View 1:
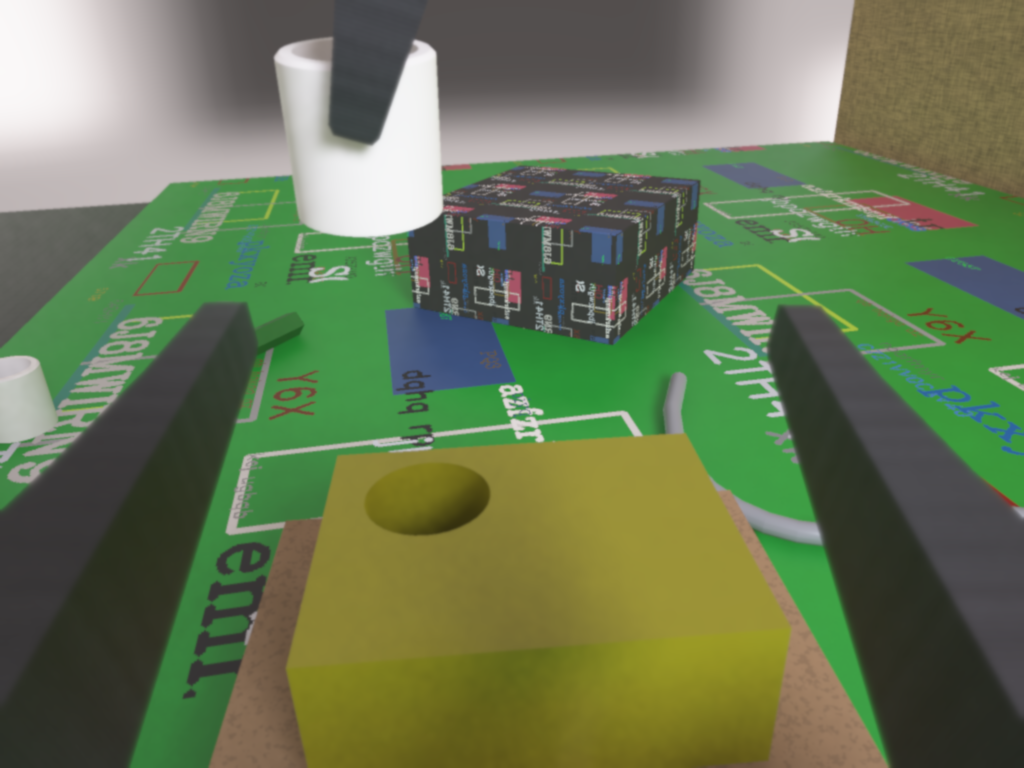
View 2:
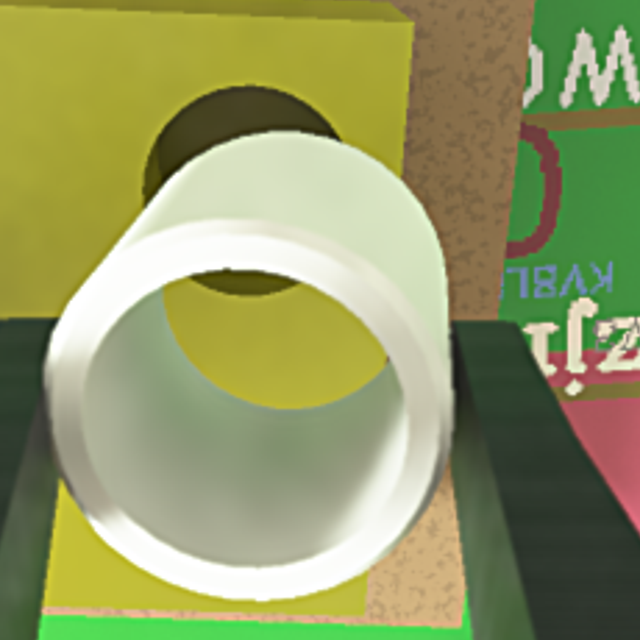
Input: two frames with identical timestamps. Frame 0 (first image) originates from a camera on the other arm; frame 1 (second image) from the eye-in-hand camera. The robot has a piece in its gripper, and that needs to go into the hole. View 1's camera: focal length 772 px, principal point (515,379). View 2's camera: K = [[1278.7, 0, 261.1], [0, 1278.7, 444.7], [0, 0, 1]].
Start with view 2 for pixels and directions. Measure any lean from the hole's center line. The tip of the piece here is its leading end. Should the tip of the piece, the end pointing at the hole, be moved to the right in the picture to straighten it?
No

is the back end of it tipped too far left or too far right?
left

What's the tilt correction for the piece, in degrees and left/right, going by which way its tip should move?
7.0° left

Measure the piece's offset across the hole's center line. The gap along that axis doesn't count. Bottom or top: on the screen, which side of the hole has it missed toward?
top

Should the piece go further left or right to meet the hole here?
left

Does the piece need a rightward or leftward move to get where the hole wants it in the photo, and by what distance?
Leftward, 3.4 mm

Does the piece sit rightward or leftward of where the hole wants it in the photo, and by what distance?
Rightward, 3.4 mm
